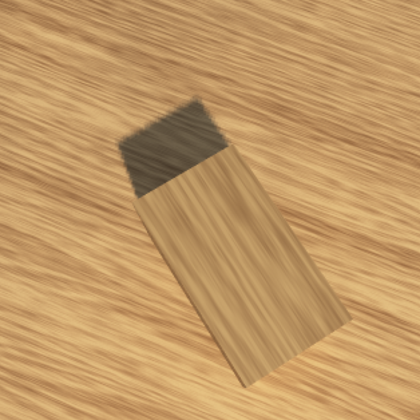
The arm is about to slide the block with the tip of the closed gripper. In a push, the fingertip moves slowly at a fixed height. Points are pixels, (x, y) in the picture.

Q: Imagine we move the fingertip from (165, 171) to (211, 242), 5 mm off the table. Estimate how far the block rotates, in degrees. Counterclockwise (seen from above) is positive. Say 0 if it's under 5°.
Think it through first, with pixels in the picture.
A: In the picture, it goes mostly down.
The center of mass is at (238, 274). Projected to the push's height, it's at (237, 283).
The push's line passes through the center of mass.
Pushing down, through the center of mass, slides it with almost no turn.
Answer: 0
